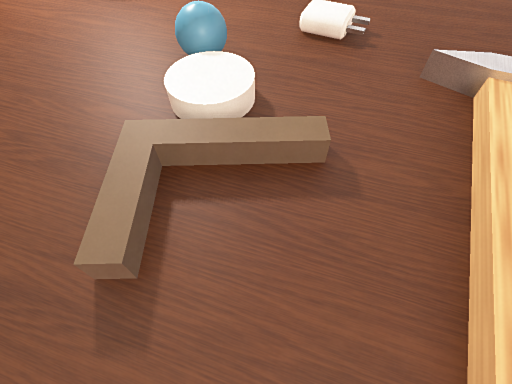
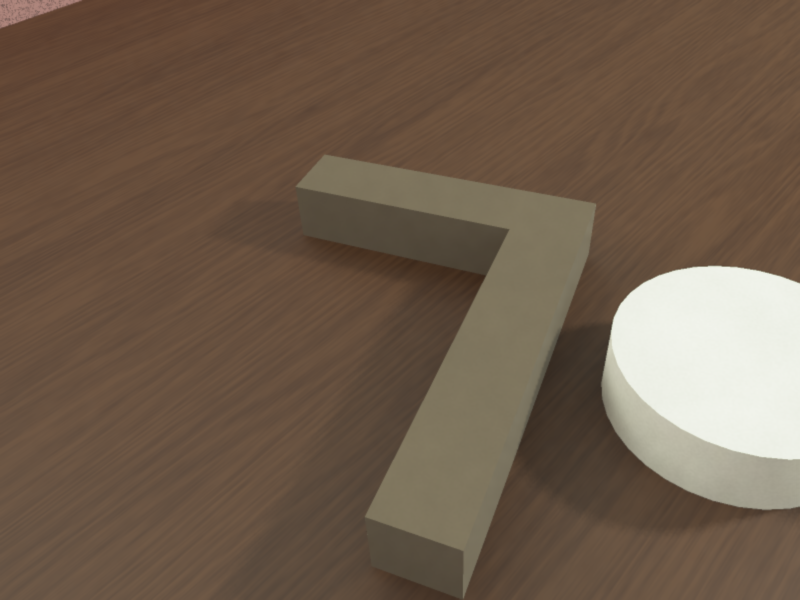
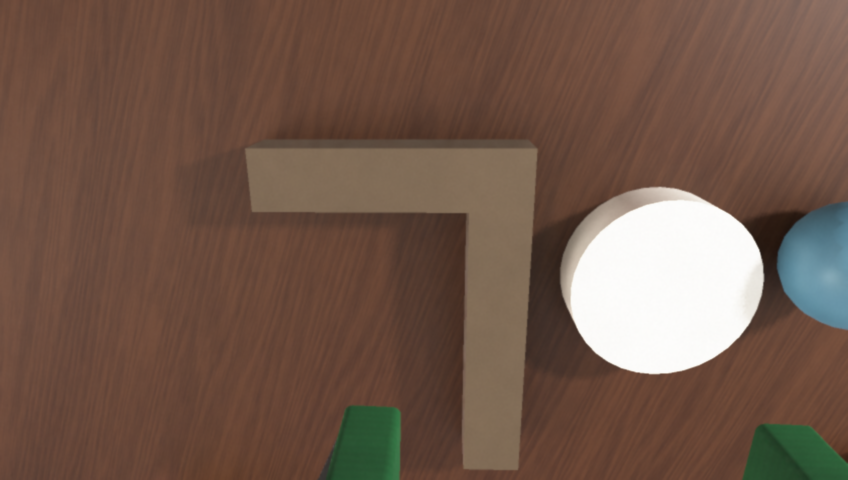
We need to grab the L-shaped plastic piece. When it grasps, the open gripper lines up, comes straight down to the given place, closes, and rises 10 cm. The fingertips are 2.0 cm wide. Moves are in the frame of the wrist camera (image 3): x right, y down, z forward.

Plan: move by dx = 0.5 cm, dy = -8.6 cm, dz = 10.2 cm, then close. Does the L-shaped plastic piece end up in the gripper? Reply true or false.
false
